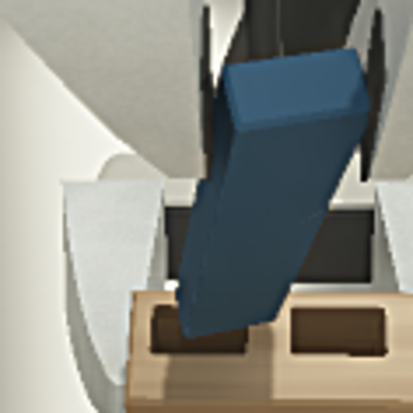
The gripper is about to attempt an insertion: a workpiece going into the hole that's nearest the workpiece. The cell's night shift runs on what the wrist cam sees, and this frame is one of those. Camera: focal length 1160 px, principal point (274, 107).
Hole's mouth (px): (199, 330)
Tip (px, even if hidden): (225, 307)
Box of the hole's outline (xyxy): [149, 305, 248, 355]
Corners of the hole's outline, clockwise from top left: (152, 305), (248, 306), (247, 355), (149, 354)
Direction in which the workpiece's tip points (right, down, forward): [-0.14, 0.47, 0.87]
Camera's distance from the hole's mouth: 24.5 cm
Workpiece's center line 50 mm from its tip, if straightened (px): (221, 195)
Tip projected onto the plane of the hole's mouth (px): (225, 315)
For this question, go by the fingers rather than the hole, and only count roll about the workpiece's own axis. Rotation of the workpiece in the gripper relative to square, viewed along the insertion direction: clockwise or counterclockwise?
Counterclockwise
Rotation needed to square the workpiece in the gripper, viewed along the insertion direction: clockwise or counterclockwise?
Clockwise
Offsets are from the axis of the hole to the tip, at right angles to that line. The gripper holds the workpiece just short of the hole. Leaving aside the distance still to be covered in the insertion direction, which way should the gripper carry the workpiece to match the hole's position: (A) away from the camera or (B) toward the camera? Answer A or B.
B
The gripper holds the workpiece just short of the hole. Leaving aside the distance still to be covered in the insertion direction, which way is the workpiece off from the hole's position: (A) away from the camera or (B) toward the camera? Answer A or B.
A
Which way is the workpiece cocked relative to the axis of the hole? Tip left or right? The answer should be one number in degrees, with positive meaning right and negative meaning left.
-7
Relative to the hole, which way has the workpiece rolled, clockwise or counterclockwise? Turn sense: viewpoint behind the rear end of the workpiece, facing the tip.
Counterclockwise
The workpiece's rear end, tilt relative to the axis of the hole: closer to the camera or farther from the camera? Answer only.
Closer
